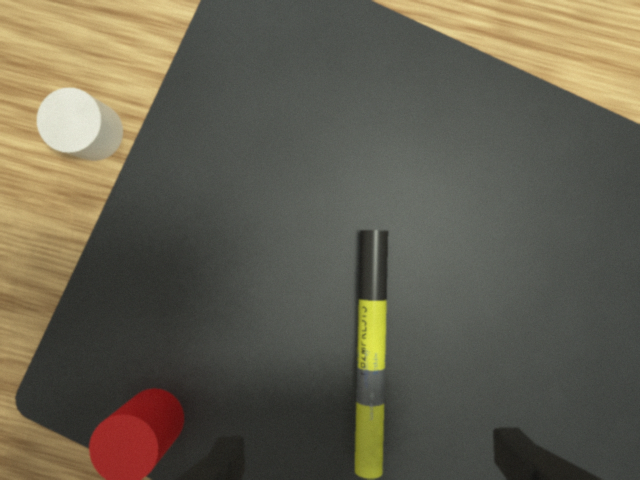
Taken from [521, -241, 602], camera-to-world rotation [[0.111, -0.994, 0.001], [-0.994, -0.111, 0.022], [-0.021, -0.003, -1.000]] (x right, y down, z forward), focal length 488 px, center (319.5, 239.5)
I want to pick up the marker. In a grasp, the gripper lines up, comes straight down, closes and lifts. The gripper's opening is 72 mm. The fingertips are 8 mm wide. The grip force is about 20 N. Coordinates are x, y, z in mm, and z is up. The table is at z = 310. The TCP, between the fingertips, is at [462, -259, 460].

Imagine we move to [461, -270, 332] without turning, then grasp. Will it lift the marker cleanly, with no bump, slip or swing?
No.

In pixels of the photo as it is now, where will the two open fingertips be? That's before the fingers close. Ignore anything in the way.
[304, 358] and [435, 353]
